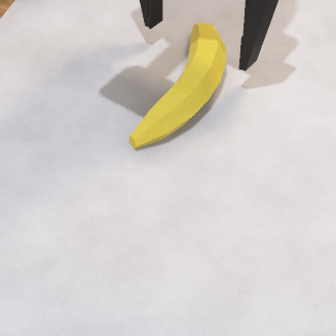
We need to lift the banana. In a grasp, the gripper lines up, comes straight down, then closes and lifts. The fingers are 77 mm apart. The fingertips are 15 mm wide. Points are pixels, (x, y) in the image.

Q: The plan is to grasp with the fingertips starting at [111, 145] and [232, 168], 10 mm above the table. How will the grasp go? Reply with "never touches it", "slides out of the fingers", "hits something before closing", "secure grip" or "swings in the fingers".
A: never touches it
